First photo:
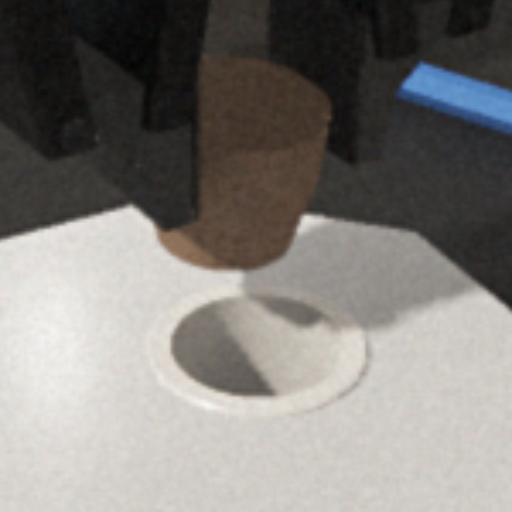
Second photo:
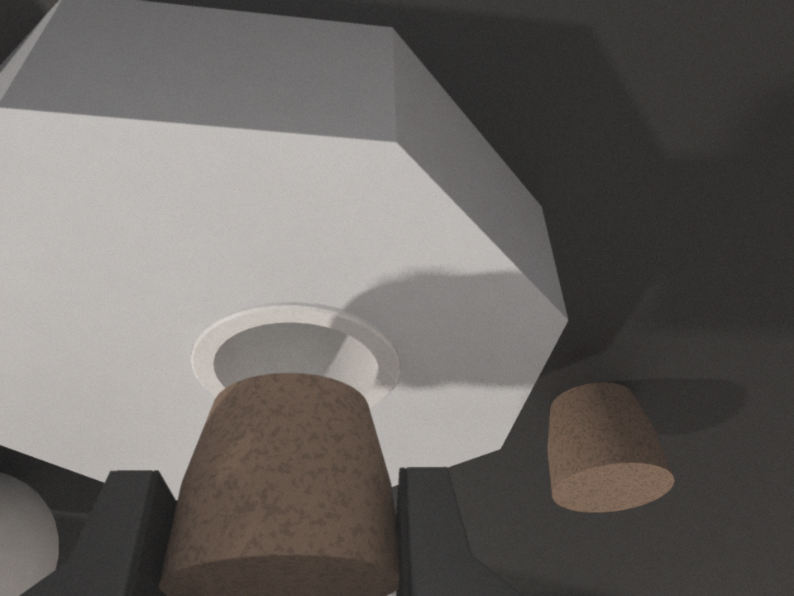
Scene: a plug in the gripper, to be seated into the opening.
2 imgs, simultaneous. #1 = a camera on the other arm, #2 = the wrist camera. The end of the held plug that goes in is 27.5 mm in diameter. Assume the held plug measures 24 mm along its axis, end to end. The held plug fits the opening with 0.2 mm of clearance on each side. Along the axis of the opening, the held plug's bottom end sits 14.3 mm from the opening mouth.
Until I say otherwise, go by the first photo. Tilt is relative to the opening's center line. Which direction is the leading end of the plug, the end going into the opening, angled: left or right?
left
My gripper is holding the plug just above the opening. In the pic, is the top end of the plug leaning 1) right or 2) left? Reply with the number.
1
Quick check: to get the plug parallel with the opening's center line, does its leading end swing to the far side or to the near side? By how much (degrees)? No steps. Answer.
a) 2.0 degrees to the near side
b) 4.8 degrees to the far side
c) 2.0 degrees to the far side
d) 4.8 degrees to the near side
a
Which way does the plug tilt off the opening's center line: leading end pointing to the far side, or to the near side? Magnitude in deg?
Far side, 2.0 degrees
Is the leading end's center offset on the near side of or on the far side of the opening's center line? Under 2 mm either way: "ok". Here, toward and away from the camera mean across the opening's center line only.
Far side
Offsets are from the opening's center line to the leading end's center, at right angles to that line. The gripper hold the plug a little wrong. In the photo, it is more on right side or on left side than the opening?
Left side
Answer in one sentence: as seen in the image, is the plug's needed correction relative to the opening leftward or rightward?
Its needed correction is rightward.
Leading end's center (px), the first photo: x=224, y=231
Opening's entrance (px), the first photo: x=257, y=343
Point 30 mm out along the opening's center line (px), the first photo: x=262, y=180
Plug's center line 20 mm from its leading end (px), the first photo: x=233, y=123
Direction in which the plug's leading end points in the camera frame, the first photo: [-0.10, 0.82, 0.56]
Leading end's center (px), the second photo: x=292, y=410
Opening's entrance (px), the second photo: x=297, y=372
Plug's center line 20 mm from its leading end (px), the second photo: x=285, y=555
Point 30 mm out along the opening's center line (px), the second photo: x=281, y=550
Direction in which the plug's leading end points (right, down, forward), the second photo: [-0.05, -0.81, 0.58]
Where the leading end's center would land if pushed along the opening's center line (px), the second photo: x=299, y=330
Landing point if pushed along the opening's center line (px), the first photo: x=222, y=305
